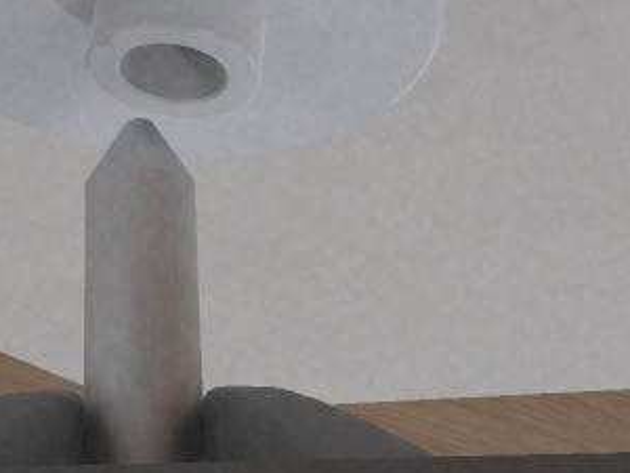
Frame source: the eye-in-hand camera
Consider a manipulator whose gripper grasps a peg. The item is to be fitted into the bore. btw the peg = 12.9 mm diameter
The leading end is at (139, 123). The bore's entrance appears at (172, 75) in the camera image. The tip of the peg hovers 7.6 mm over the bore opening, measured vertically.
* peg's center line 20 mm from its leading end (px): (141, 287)
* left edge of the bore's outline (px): (118, 67)
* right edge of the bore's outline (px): (225, 83)
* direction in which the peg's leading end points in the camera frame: [-0.02, -0.93, 0.37]
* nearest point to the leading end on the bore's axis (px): (164, 128)
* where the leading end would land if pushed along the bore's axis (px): (147, 70)
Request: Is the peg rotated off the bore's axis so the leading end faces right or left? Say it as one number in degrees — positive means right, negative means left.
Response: -9
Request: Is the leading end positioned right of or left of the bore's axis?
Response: left
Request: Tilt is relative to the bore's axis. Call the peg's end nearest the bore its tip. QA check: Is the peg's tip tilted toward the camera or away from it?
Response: The tip is tilted 6° toward the camera.
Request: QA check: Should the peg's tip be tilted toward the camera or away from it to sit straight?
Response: The tip should be tilted 6° away from the camera.
